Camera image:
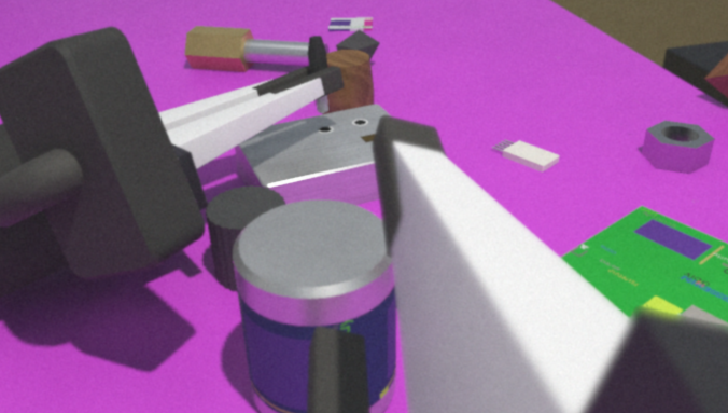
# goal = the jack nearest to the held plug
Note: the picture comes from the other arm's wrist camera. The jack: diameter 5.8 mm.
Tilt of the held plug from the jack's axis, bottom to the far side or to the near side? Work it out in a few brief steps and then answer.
If it were straight, the held plug would be seen about 65° from end-on
It's seen about 71° from end-on
Its upper end leans 71 - 65 = 6° to the far side, so its bottom points to the near side
Answer: Near side
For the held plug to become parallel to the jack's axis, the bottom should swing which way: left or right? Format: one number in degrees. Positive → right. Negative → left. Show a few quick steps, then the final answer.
Bottom at (322, 111)
30 mm back along its center line: (316, 49)
If it were straight, that would be at (319, 51)
The difference has a component of 2.8 px left
At about 2.2 px/mm, that's 2.8 / 2.2 = 1.3 mm
Its upper end leans asin(1.3 / 30) = 2° that way, so its bottom points right
Answer: -2
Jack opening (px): (325, 129)
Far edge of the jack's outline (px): (325, 127)
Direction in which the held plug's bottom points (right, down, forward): [0.09, 0.90, 0.42]
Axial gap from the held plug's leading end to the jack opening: 9.7 mm
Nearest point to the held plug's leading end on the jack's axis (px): (324, 111)
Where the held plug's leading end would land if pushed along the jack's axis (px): (323, 130)
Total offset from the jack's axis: 0.8 mm
